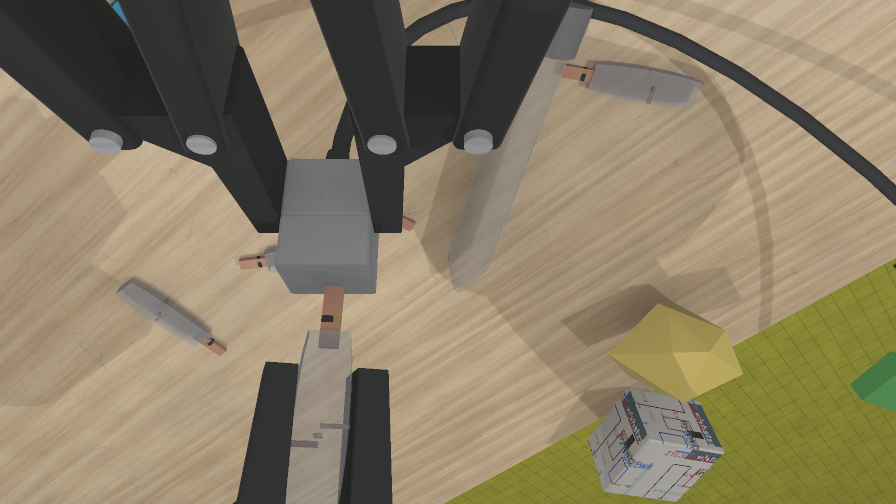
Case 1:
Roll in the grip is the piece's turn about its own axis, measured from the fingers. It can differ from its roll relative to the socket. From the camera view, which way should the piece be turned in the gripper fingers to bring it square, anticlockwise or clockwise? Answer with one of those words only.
clockwise

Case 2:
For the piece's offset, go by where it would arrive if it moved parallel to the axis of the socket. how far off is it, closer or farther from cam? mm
farther, 1 mm

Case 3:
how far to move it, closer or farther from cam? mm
closer, 1 mm

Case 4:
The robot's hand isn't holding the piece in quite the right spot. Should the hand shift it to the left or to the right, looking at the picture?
It should shift it to the left.

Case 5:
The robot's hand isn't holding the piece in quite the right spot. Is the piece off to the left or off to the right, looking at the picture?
It's off to the right.

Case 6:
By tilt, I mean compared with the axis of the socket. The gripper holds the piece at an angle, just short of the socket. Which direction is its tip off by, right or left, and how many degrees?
Right, 1.6 degrees

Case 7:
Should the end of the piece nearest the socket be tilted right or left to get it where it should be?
left

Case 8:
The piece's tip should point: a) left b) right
a
